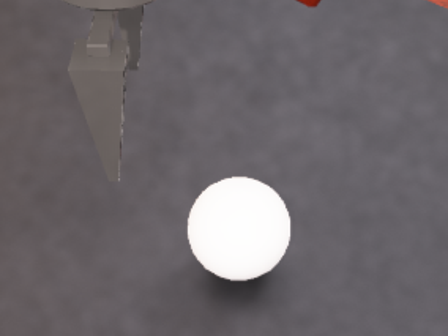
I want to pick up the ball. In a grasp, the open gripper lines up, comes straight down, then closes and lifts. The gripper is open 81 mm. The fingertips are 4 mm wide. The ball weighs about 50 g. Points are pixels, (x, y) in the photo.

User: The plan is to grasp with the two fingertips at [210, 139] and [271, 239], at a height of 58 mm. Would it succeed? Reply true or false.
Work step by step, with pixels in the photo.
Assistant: Way in: clear.
Between the pads: nothing. They close 4 mm short of it.
Answer: false
